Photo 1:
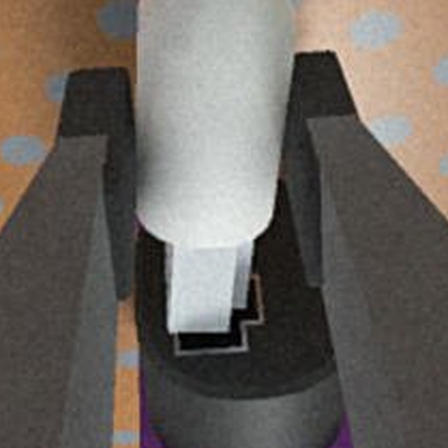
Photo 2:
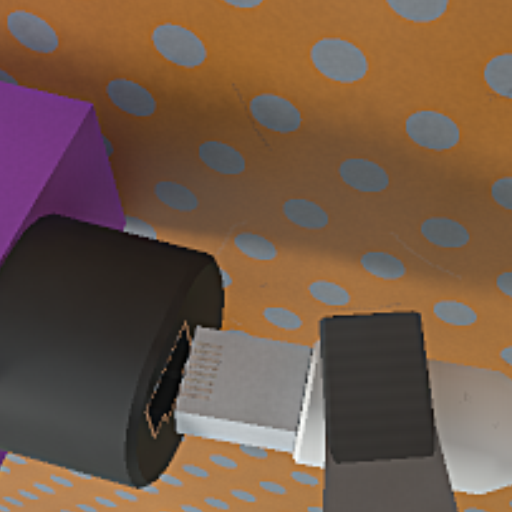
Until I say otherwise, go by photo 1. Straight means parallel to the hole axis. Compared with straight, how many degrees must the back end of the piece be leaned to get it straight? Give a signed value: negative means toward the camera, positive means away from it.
-8°
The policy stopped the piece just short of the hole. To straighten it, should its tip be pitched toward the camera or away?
Its tip should be pitched away from the camera.
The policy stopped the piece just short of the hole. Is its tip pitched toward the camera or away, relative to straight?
Its tip is pitched toward the camera.
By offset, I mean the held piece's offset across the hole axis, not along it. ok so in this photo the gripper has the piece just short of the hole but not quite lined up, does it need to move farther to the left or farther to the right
farther to the right
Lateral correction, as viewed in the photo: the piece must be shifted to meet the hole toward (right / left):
Right
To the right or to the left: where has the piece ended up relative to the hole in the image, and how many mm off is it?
To the left, 1.4 mm
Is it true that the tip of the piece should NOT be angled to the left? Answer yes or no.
yes
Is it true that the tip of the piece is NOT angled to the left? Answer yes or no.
no
